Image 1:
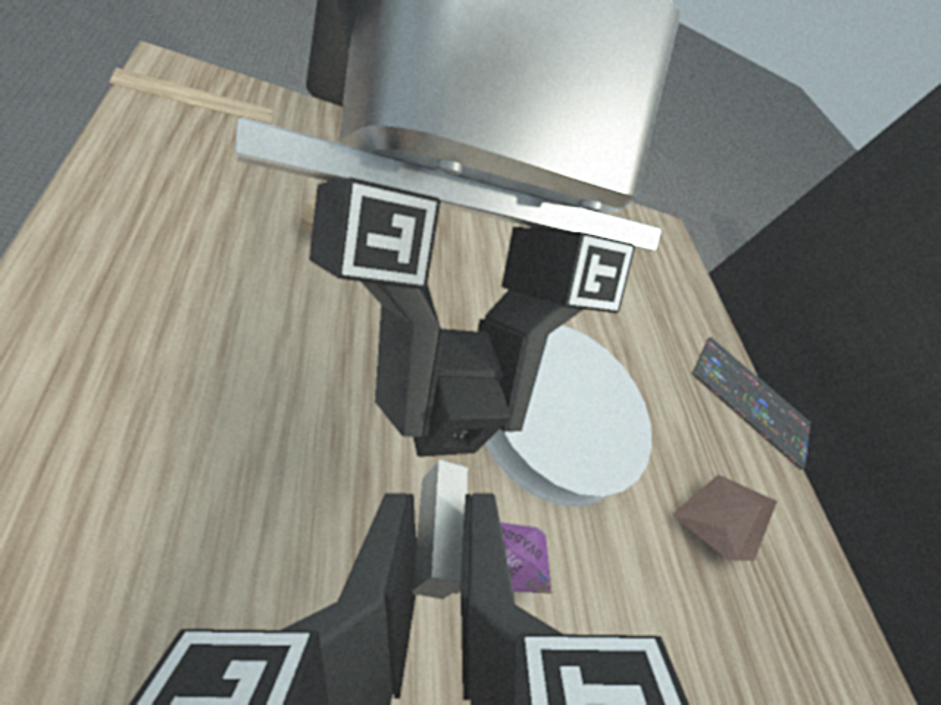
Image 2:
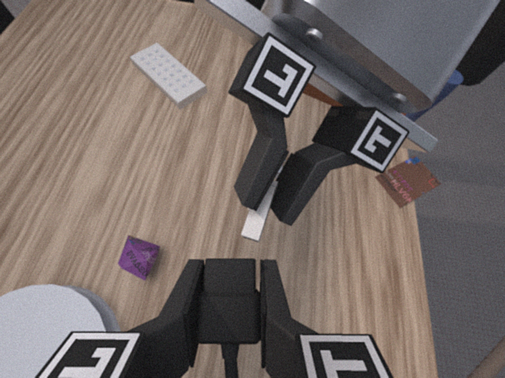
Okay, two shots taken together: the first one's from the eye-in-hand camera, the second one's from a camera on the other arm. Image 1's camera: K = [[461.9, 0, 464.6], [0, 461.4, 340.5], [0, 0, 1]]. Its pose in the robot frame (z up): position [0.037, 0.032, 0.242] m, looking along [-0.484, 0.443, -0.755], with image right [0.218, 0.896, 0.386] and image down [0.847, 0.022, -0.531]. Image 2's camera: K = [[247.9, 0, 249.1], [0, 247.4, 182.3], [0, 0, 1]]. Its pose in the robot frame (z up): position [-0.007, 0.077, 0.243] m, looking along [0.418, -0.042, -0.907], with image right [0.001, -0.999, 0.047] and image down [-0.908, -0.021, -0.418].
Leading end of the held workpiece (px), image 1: [444, 472]
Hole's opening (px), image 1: [463, 438]
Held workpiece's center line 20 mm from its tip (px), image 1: [438, 570]
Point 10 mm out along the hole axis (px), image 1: [474, 480]
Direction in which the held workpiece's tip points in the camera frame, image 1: [0.02, -0.71, 0.71]
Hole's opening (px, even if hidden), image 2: [232, 259]
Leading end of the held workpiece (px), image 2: [250, 239]
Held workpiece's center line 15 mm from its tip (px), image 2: [262, 202]
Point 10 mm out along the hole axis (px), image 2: [233, 231]
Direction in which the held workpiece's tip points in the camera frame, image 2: [-0.32, 0.91, -0.27]
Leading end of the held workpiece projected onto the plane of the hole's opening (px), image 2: [250, 259]
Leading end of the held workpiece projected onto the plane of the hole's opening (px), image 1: [436, 441]
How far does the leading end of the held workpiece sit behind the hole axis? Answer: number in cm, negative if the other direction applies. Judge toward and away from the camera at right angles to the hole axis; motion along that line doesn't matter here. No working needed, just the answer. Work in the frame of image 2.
0.06
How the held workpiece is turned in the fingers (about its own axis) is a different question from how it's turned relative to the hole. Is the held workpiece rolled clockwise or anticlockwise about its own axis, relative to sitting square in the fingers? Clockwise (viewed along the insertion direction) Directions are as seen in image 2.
Clockwise
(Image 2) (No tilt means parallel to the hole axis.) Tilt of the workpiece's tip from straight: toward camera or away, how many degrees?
Away, 4°
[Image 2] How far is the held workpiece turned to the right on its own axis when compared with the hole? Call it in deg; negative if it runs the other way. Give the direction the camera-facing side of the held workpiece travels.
-3
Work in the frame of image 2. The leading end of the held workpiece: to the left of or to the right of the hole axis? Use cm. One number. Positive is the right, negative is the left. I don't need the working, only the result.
0.64
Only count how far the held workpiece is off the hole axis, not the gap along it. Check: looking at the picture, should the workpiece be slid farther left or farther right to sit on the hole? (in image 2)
Farther left
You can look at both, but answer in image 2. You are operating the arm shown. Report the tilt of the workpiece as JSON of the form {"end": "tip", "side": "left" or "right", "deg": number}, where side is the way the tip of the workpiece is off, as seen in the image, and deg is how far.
{"end": "tip", "side": "left", "deg": 18}
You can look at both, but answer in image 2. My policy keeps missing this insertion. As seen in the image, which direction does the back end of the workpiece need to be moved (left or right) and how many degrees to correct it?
Left, 18 degrees
